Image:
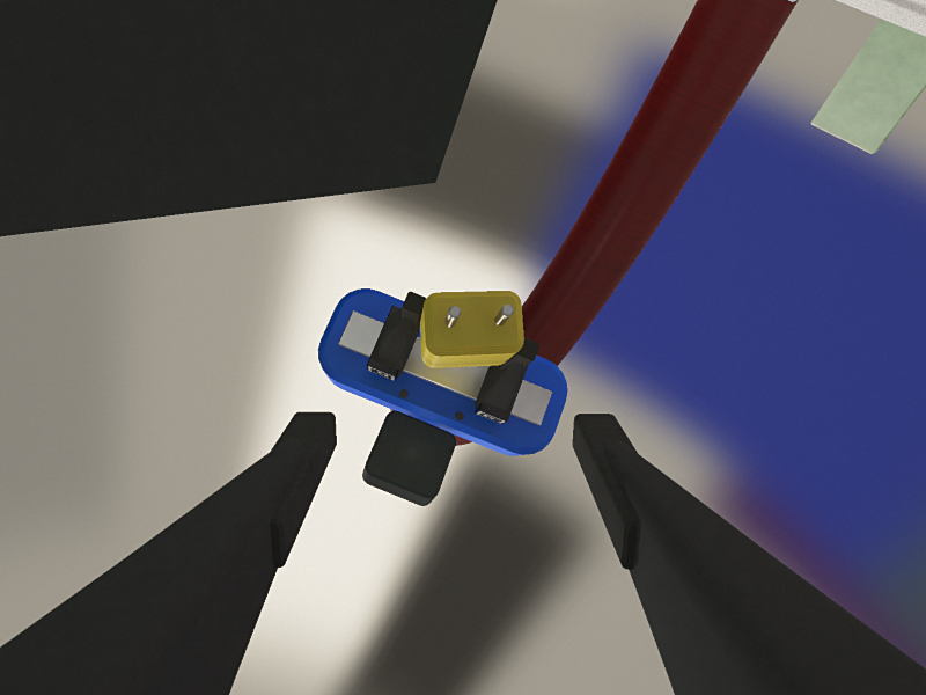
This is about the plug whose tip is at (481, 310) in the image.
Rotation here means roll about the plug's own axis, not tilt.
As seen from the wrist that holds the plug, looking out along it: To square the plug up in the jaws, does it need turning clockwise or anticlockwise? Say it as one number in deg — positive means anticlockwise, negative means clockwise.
24.5

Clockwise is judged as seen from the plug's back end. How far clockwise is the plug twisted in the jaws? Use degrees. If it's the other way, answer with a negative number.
24.5

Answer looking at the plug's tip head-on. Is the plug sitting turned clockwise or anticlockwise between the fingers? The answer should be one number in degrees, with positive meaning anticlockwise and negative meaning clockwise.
24.5
